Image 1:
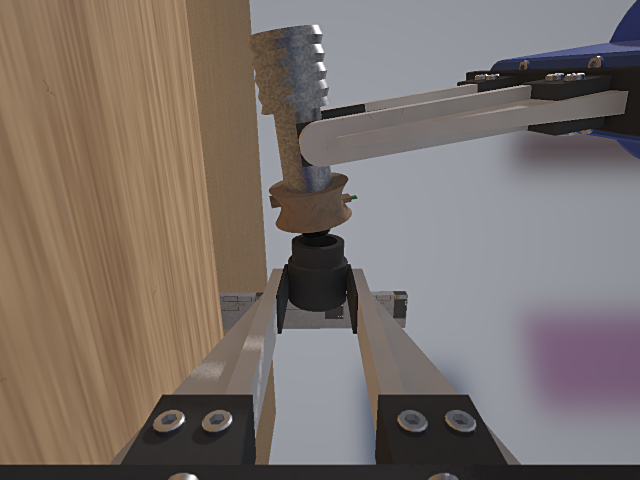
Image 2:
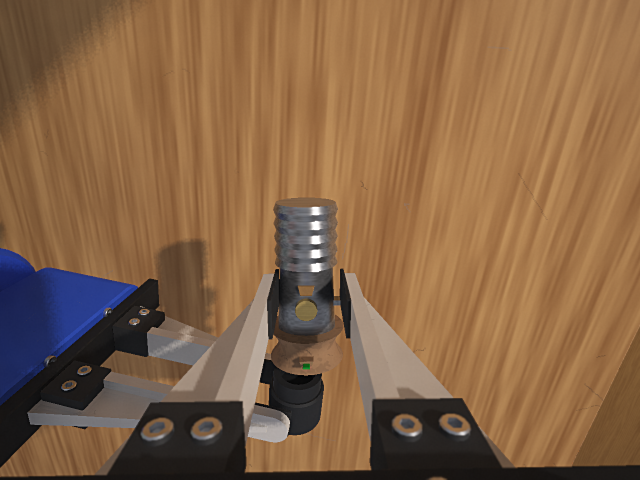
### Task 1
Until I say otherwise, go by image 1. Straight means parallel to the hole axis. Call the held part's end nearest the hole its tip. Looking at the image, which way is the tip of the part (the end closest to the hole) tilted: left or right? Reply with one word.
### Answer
right
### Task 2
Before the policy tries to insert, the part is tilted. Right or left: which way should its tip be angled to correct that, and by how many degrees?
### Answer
Left, 9 degrees
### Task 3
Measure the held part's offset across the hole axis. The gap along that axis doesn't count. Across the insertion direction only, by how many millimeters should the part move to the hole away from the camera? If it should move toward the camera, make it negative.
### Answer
-3.4 mm
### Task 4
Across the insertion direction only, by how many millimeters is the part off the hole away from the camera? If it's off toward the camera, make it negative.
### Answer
+3.4 mm
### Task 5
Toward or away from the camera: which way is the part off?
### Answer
Away from the camera
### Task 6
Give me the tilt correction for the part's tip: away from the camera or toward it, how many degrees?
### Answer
Toward the camera, 6°
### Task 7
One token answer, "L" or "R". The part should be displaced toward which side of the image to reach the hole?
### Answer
R
